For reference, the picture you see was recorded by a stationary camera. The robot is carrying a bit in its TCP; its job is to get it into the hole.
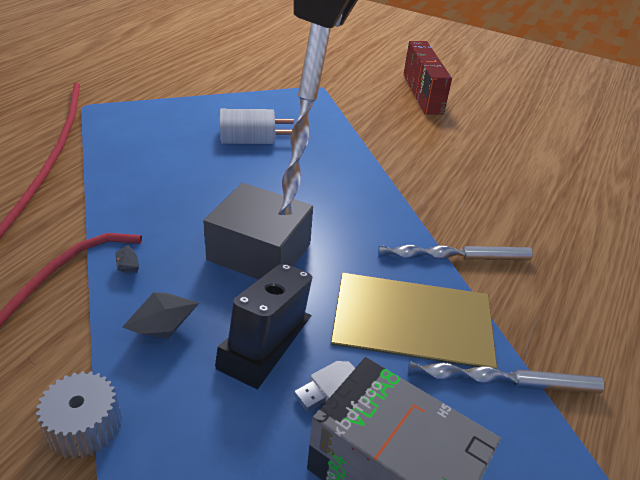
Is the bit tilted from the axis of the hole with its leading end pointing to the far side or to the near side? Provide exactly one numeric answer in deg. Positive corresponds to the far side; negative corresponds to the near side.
-4
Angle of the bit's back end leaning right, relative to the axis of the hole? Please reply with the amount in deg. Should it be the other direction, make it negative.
1
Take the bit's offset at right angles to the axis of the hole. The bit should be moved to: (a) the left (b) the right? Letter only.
b
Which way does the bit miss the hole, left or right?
left
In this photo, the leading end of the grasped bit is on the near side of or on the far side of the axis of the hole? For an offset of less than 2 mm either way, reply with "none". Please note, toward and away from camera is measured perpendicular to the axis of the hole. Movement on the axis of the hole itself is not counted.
none
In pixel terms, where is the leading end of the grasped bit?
(285, 213)
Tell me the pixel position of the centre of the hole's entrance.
(274, 288)
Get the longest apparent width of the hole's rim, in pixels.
18 px
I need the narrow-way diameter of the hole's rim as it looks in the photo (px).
9 px
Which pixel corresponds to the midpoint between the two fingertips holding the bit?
(318, 21)
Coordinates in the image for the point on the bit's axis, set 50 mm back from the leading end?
(303, 117)
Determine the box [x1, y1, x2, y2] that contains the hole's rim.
[266, 284, 283, 293]
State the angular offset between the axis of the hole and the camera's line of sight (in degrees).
59 deg
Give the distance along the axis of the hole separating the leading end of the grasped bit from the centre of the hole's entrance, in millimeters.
45 mm
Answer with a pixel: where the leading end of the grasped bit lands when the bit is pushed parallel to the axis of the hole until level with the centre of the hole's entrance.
(272, 288)
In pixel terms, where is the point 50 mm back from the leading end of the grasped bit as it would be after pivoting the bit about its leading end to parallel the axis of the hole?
(301, 118)
